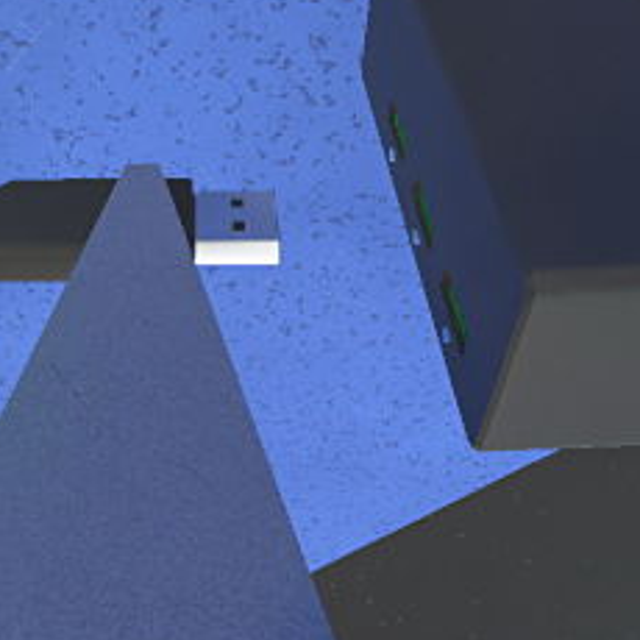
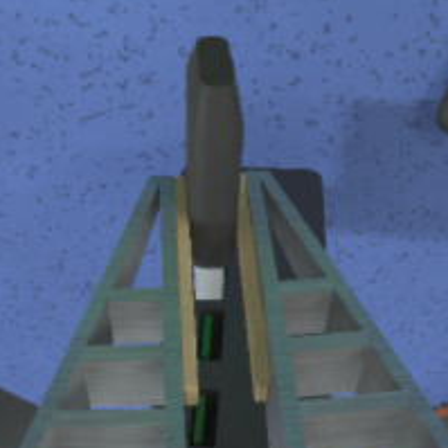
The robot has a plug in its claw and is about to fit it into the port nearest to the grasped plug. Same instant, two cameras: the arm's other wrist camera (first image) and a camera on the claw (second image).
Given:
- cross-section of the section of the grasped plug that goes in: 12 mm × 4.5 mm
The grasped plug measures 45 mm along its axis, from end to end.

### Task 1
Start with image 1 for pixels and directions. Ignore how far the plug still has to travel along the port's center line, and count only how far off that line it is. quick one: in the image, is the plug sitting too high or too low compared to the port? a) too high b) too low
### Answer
b

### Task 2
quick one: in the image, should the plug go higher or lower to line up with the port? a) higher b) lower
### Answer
a

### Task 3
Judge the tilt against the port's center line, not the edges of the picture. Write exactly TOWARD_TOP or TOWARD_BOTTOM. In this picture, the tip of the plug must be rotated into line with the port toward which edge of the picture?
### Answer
TOWARD_TOP
